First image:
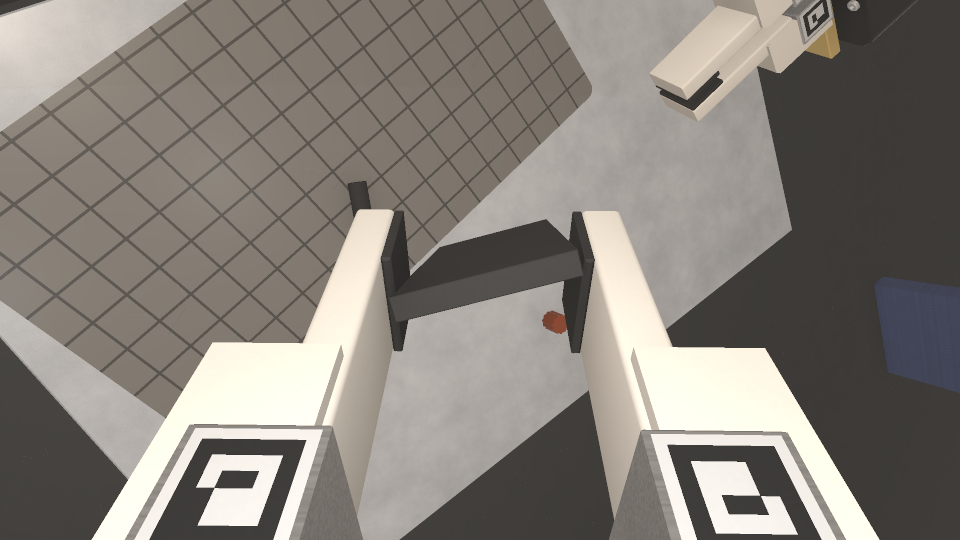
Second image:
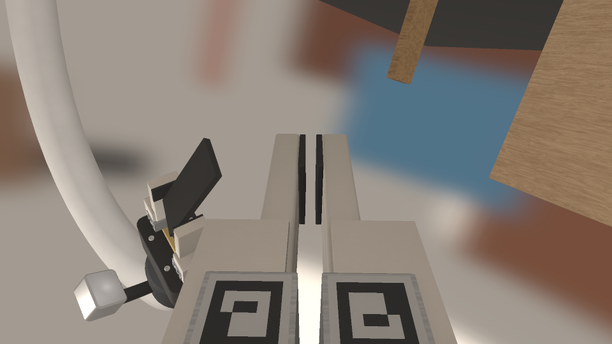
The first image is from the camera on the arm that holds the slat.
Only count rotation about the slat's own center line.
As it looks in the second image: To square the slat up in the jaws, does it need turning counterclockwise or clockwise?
Counterclockwise
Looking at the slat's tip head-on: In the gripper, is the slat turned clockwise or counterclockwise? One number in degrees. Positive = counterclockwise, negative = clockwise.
-15
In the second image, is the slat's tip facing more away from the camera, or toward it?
Toward
